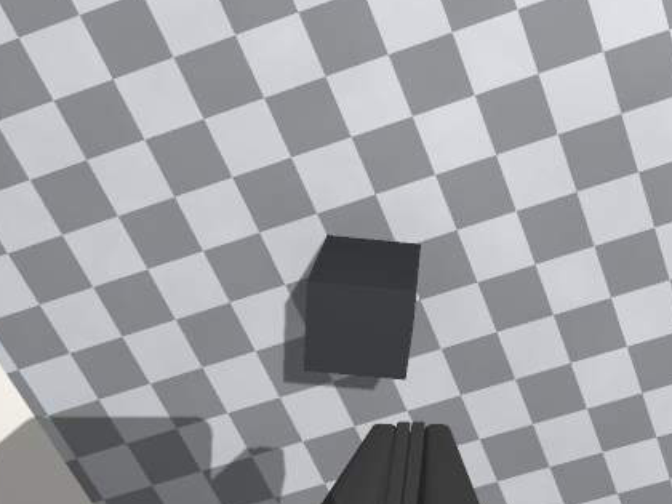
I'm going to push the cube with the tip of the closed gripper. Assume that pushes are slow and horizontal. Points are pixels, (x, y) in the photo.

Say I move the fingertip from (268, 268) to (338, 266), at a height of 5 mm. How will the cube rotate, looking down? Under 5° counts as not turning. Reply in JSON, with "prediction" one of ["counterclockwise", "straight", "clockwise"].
{"prediction": "clockwise"}
